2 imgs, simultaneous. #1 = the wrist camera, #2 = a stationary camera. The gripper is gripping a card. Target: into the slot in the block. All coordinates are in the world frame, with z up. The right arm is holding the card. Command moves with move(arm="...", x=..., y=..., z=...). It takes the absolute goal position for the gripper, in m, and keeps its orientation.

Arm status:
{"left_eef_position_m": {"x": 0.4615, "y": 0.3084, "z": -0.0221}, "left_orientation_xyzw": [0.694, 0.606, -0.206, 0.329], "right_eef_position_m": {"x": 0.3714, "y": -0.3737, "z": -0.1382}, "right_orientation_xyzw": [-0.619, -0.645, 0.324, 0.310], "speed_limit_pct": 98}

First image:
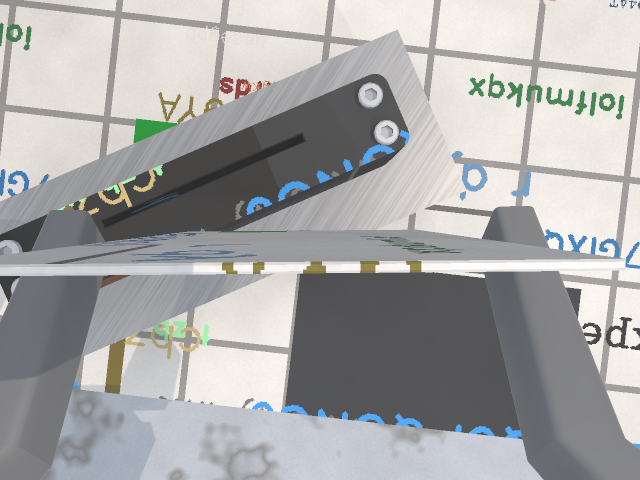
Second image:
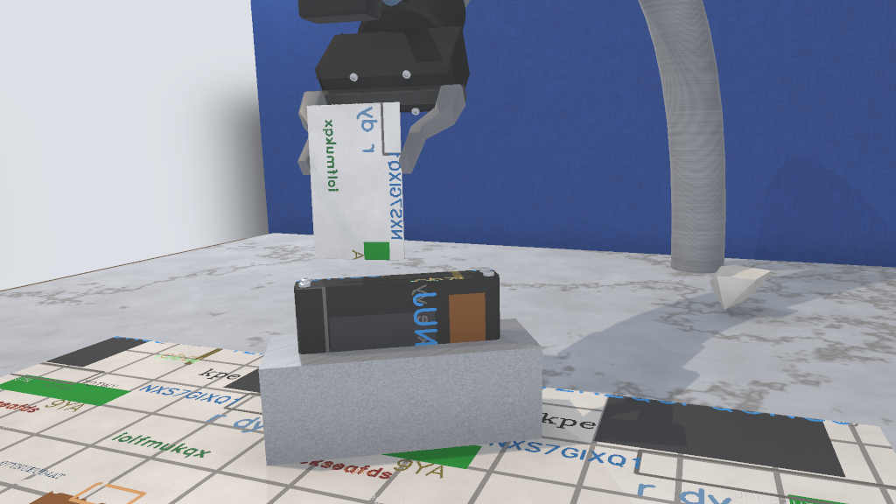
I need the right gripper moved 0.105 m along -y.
move(arm="right", x=0.3714, y=-0.4787, z=-0.1382)
